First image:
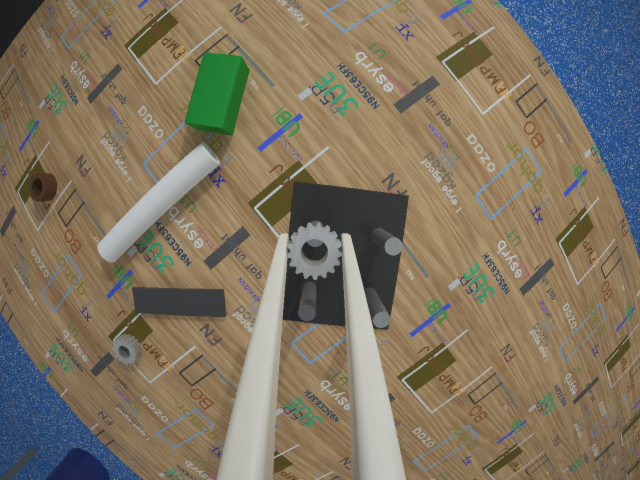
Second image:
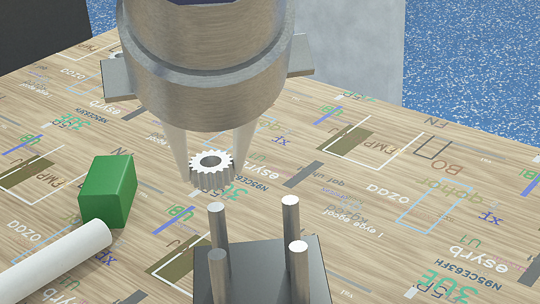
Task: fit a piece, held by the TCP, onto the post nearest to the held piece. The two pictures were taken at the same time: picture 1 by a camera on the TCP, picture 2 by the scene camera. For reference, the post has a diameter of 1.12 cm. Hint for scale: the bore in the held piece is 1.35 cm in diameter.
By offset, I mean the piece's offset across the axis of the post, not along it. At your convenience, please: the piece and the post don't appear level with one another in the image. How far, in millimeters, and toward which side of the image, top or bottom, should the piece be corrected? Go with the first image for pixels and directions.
Toward the top, 3 mm
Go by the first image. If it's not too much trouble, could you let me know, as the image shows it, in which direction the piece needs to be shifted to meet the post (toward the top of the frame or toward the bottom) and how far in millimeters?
Toward the top of the frame, 3 mm
